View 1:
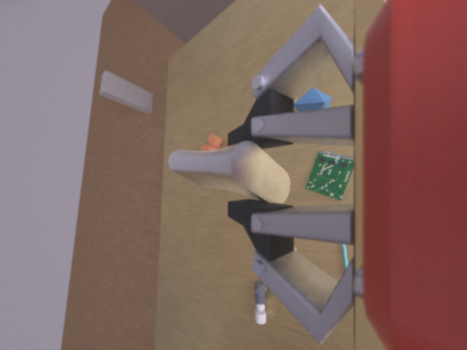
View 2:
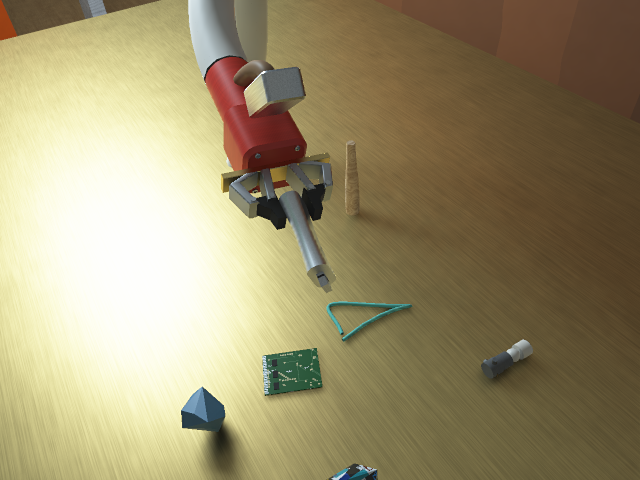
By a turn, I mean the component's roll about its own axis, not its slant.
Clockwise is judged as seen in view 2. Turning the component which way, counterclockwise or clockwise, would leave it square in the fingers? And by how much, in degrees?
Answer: 27.1° clockwise

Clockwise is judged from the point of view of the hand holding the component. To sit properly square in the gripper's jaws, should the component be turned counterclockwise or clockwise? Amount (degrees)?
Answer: 27.1° counterclockwise

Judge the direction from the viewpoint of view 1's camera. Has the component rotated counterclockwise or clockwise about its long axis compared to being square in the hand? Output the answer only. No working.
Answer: clockwise

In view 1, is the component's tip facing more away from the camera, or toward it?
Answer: away
